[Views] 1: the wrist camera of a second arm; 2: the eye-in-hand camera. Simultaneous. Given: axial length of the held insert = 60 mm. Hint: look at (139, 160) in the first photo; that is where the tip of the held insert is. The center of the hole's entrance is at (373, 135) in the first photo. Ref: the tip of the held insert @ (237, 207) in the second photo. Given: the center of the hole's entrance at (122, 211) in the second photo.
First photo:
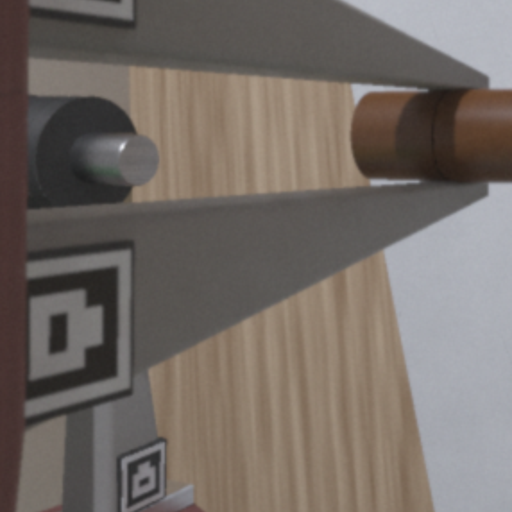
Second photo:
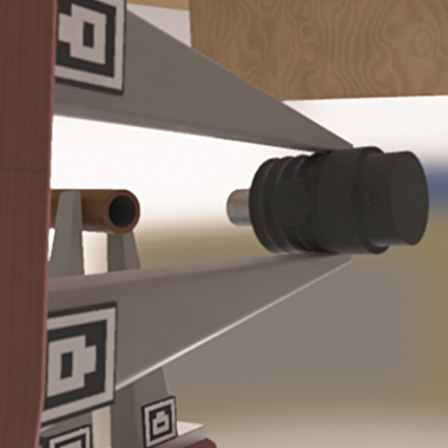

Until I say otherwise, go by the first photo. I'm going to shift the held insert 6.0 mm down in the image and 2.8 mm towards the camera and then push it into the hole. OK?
No. That move goes the wrong way. Tilt the held insert's tail end 4° towards the camera, pivoting on its tip. Shift the held insert 6.0 mm up in the image and 2.8 mm towards the camera. Then guide it straight in.
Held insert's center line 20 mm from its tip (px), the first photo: (81, 157)
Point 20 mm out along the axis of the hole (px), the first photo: (291, 135)
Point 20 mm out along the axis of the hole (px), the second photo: (157, 212)
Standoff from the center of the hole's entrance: 64.5 mm
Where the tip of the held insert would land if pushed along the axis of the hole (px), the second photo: (109, 203)
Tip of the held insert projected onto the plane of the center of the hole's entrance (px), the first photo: (380, 165)
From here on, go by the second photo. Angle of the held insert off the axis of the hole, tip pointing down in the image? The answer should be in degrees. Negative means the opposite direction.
4
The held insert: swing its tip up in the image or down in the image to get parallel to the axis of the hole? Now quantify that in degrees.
Up, 4°
